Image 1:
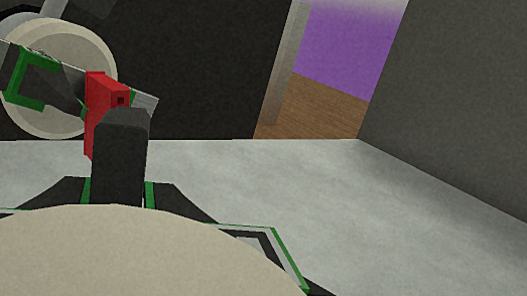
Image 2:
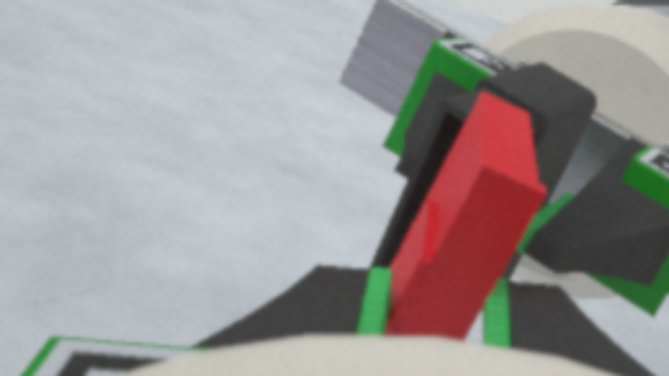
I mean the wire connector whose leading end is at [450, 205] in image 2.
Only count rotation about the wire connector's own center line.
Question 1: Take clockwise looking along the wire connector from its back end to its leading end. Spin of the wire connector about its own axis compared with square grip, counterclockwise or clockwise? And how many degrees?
Clockwise, 21°

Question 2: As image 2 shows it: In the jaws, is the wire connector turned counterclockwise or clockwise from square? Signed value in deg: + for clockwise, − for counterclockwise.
21

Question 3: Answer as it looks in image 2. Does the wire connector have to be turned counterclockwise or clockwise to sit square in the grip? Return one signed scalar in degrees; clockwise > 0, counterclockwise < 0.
-21
